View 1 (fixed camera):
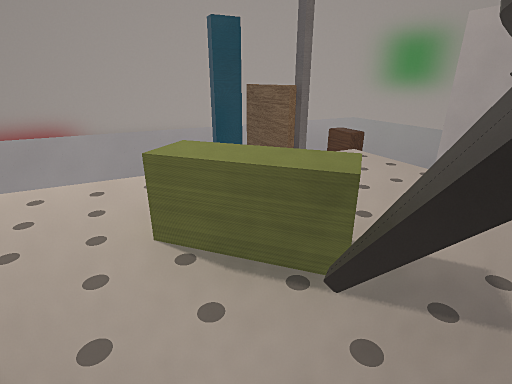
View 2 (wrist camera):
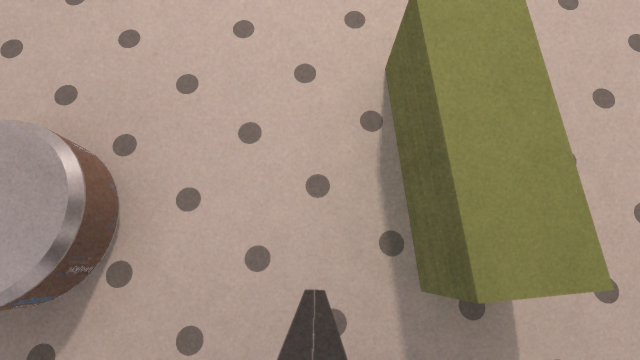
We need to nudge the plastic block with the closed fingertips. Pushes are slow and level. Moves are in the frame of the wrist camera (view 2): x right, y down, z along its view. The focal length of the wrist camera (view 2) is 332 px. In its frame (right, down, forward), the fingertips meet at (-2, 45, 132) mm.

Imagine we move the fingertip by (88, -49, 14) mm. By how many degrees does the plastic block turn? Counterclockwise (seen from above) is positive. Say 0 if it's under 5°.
35

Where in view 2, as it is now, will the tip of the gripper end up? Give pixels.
(516, 172)

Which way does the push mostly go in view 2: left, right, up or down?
right

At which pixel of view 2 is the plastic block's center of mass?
(466, 147)

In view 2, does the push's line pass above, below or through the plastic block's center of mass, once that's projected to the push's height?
Below it
